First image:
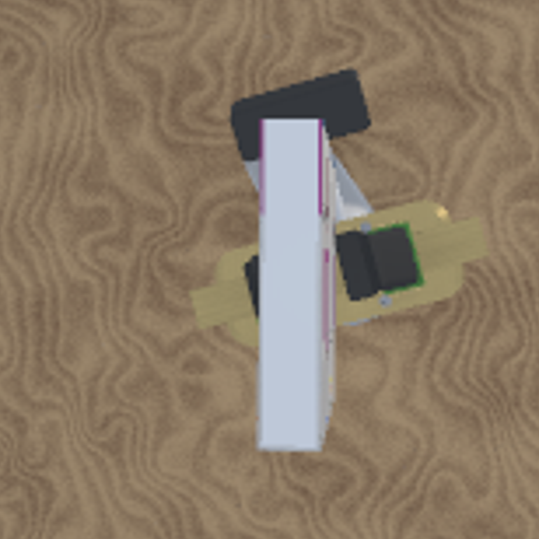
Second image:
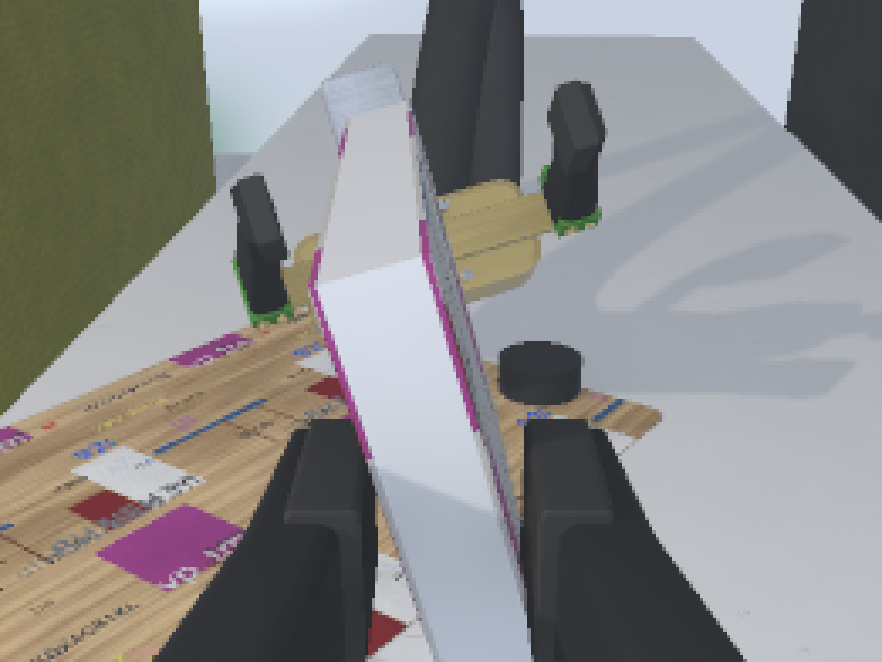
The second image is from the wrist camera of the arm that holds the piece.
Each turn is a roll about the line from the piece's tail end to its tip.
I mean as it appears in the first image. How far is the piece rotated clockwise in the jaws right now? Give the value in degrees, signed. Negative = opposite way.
15
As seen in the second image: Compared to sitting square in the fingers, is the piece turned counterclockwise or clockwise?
counterclockwise
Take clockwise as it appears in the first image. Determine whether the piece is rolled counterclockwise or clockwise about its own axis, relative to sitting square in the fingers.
clockwise
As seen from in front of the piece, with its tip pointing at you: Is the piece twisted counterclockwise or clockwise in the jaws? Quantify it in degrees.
clockwise, 15°
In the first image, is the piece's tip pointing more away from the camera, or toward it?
toward
